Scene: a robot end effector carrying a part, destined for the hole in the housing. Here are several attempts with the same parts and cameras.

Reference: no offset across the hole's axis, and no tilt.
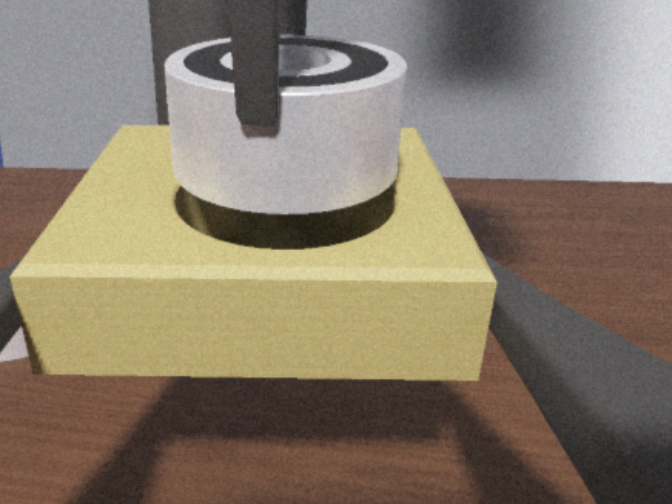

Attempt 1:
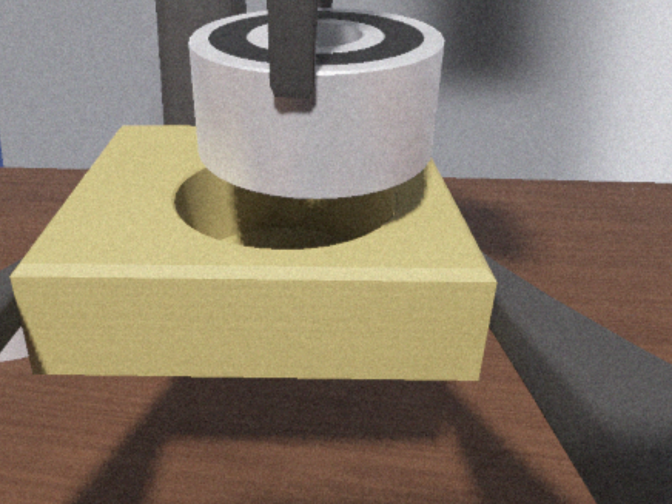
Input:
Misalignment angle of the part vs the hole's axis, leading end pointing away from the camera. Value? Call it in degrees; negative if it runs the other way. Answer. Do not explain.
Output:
3
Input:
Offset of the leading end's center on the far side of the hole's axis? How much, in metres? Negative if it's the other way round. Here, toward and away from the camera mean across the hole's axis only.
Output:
-0.002
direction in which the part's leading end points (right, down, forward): [0.02, 0.87, 0.49]
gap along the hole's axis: 0.010 m

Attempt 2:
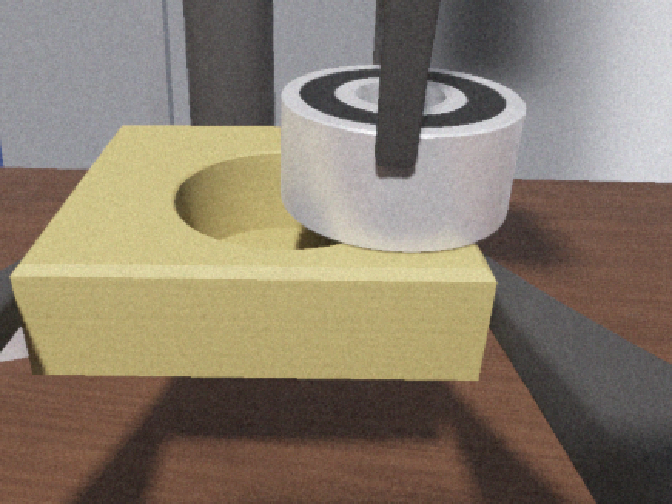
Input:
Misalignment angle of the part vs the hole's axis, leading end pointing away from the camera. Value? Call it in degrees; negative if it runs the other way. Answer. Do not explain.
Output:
0
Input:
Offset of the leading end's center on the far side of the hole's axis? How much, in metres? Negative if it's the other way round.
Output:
0.000
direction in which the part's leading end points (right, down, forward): [0.00, 0.89, 0.45]
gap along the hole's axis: 0.001 m

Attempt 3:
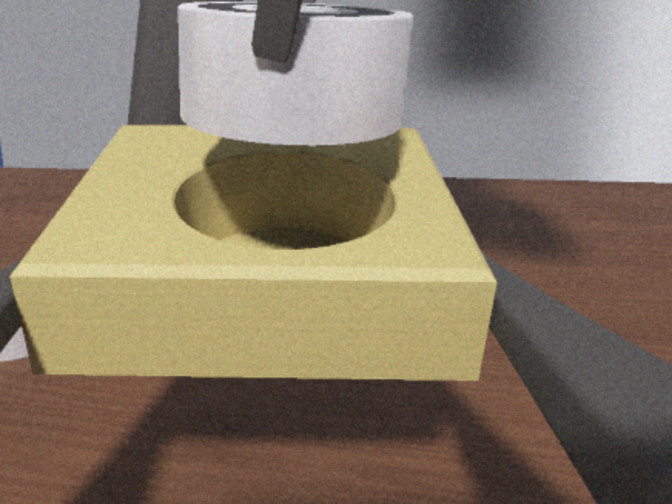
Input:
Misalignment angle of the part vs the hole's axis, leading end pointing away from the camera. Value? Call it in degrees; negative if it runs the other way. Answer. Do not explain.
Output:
-6
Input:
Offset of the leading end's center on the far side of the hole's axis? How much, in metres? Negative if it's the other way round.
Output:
0.005
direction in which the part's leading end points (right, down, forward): [-0.04, 0.93, 0.36]
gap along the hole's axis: 0.012 m
